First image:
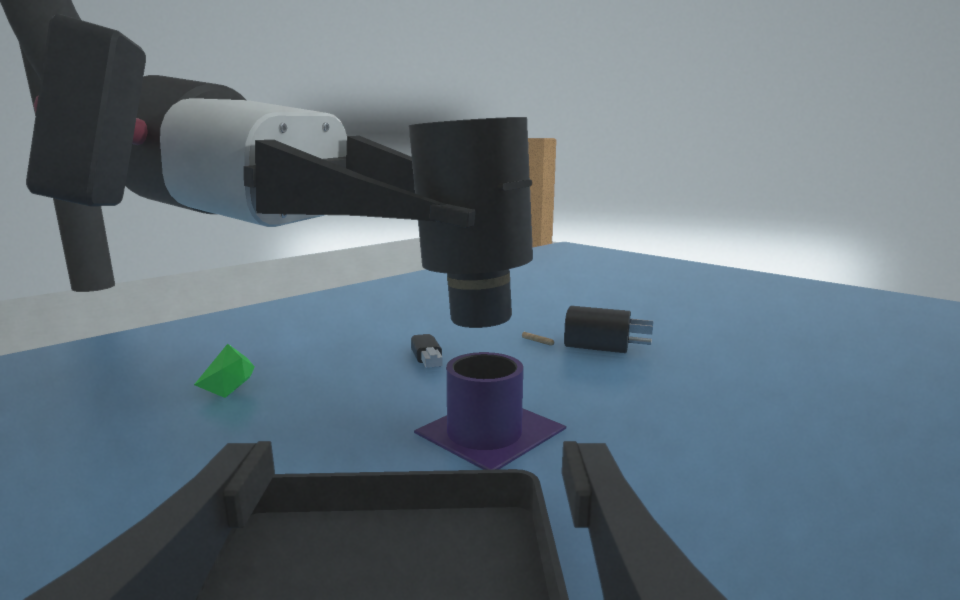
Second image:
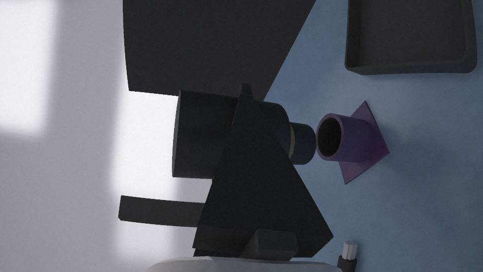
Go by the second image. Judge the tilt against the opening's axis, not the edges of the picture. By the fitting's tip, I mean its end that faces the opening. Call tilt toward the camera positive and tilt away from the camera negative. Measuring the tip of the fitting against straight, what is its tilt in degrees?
-4°
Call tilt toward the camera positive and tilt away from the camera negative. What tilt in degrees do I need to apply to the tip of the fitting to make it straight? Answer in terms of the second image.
+4°
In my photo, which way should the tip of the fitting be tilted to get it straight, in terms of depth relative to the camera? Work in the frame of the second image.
Toward the camera
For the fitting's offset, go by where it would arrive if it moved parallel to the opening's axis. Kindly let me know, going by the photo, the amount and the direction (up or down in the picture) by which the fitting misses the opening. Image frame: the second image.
Down, 8.5 mm
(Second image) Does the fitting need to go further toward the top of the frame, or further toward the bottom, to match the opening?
Further toward the top
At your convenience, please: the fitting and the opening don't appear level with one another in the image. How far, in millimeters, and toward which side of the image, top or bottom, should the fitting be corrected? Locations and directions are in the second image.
Toward the top, 8.5 mm
